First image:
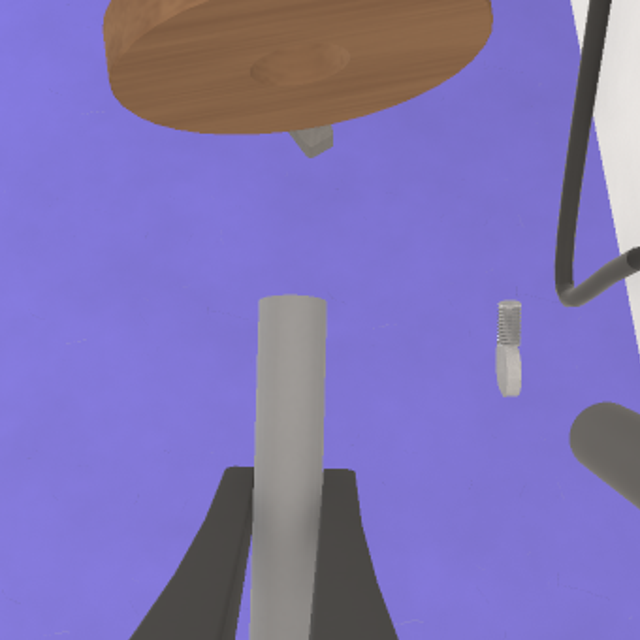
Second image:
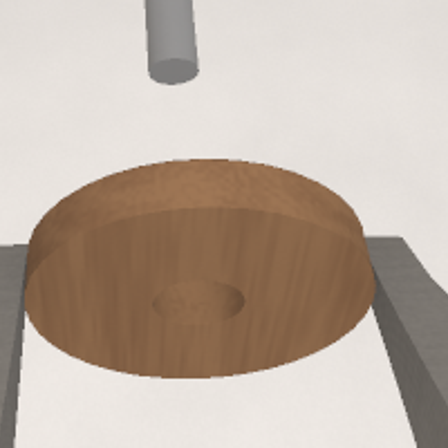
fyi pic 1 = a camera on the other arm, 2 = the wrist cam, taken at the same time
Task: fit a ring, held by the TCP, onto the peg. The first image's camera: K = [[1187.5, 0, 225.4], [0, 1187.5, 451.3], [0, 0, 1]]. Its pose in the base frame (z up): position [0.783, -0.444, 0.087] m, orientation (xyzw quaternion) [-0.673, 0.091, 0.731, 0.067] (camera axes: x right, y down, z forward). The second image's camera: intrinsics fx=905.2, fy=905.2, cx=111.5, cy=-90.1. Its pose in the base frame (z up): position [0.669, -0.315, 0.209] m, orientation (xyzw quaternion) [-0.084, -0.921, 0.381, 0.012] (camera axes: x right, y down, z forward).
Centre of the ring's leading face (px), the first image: [299, 65]
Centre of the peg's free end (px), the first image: [292, 301]
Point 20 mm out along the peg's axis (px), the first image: [297, 135]
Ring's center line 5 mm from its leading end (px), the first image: [294, 25]
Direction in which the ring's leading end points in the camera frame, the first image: [0.13, 0.99, -0.08]
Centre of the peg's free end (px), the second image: [173, 71]
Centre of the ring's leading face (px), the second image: [194, 255]
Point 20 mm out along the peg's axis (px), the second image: [182, 193]
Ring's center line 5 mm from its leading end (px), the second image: [197, 291]
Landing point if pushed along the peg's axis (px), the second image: [180, 71]
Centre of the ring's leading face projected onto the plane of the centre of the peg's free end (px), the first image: [293, 303]

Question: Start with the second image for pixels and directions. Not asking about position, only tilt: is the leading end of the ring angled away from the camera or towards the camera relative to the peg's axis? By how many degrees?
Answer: 9 degrees away

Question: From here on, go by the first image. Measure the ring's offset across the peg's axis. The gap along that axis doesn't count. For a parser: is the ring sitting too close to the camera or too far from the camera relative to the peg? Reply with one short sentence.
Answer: It is too far from the camera.

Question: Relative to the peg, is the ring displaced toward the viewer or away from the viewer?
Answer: Away from the viewer
